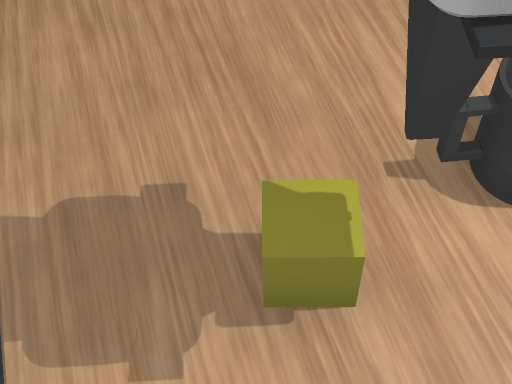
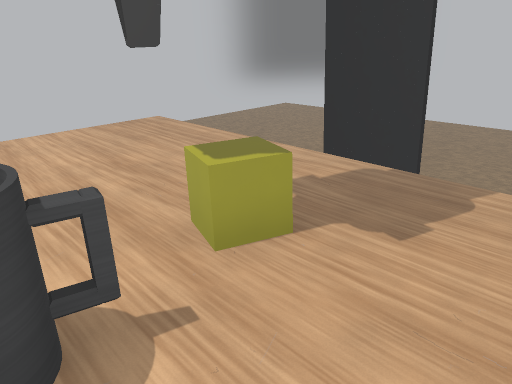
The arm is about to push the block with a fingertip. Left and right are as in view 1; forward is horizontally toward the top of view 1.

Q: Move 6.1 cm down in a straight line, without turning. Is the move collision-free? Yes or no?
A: Yes
